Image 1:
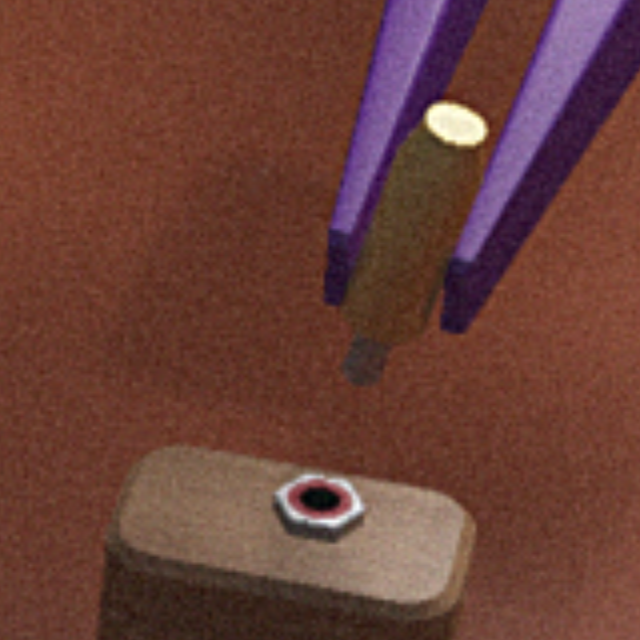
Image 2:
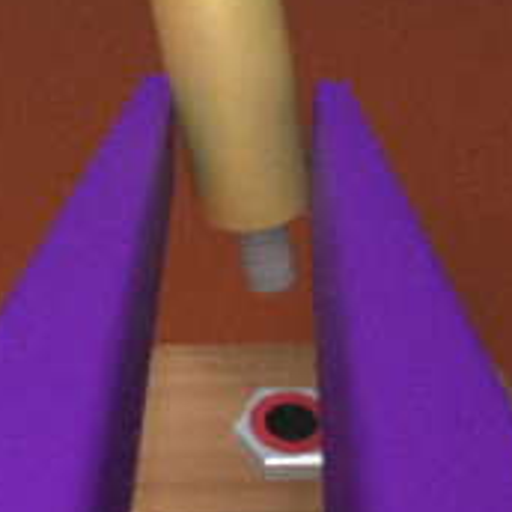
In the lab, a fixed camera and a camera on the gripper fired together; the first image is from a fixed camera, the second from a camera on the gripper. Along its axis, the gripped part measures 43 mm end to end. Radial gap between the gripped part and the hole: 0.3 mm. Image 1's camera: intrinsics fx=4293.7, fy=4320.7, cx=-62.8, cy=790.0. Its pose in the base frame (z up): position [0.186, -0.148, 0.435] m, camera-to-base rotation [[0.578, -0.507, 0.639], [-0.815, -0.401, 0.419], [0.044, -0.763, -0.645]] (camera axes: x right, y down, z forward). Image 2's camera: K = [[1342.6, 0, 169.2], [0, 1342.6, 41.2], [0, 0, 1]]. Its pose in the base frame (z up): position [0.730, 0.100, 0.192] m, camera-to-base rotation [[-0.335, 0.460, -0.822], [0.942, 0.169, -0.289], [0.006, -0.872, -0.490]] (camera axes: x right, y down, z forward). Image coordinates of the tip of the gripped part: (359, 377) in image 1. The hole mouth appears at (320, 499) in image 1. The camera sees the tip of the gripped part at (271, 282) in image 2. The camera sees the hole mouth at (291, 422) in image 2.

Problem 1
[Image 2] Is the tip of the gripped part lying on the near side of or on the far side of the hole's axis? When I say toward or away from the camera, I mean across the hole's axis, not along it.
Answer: Near side
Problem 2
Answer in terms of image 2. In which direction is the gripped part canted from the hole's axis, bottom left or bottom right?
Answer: Right
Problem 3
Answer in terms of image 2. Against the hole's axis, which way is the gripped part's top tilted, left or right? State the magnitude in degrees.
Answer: Left, 12°
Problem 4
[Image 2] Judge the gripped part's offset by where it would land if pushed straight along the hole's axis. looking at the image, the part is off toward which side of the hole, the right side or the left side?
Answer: the left side
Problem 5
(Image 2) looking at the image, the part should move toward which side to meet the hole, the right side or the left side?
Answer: the right side
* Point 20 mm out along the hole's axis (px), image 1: (334, 381)
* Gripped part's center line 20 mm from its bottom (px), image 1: (402, 264)
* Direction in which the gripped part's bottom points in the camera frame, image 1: [-0.22, 0.69, 0.69]
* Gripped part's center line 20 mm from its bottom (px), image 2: (239, 119)
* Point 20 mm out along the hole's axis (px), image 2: (300, 282)
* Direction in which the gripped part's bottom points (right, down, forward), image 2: [0.19, 0.87, 0.45]
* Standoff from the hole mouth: 20.7 mm
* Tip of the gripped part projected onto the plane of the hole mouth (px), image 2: (263, 427)
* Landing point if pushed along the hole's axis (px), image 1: (343, 500)
